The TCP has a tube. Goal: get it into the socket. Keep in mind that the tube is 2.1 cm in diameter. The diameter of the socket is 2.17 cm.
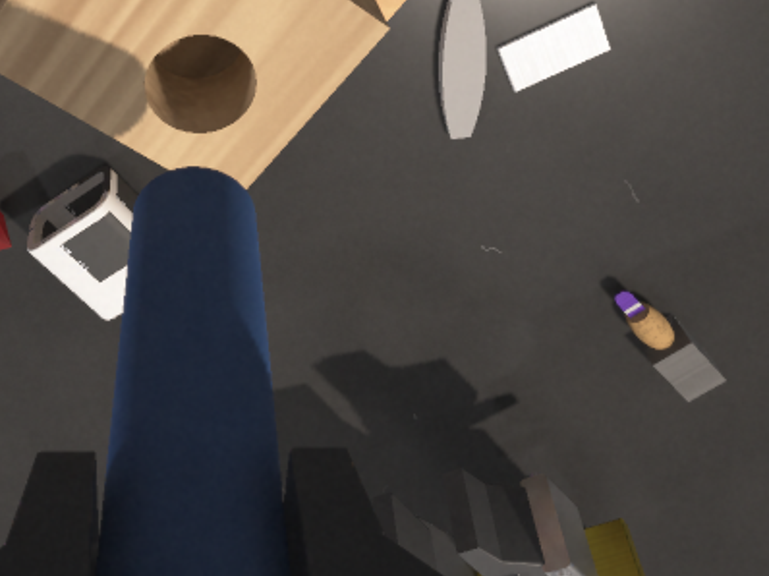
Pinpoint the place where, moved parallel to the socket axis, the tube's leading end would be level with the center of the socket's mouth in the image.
(188, 125)
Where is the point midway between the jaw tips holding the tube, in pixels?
(190, 519)
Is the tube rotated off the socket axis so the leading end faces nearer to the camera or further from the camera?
Further
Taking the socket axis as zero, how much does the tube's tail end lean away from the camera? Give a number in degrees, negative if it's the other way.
-2
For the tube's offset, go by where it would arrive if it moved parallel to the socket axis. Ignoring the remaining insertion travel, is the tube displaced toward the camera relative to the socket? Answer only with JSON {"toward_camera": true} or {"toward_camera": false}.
{"toward_camera": false}
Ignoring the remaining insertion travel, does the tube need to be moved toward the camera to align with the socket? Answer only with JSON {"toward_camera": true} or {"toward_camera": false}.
{"toward_camera": true}
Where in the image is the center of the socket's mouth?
(200, 85)
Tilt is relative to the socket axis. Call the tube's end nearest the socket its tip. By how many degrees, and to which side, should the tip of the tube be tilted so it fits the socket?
2° to the left
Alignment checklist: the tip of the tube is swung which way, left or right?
right
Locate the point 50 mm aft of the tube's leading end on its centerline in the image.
(193, 451)
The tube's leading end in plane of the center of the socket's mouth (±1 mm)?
No
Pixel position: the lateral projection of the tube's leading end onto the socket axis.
(209, 175)
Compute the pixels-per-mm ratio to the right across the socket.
5.2
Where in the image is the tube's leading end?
(194, 218)
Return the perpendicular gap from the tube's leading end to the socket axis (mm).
9.3 mm
